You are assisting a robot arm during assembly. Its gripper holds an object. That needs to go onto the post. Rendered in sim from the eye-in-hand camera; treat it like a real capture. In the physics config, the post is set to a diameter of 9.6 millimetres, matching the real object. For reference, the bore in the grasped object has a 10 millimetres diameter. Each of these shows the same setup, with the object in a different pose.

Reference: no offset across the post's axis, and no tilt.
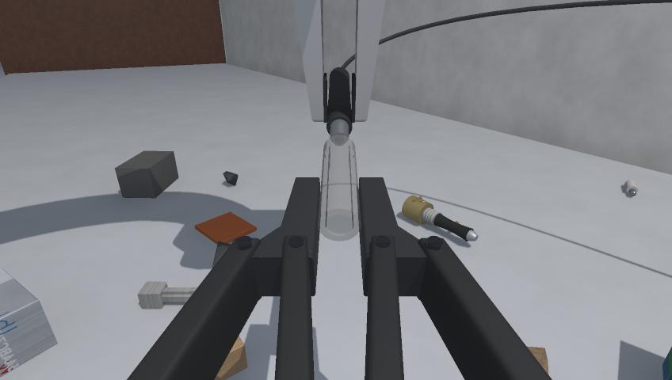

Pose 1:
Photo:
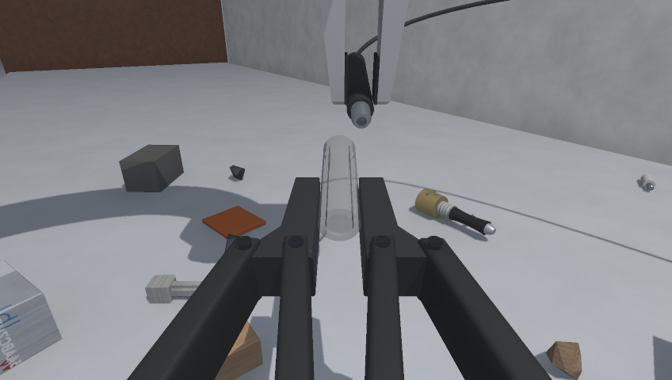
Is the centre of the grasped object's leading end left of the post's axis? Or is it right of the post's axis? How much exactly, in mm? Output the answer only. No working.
Left, 11.2 mm
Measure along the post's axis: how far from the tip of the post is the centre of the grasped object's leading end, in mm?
5.8 mm
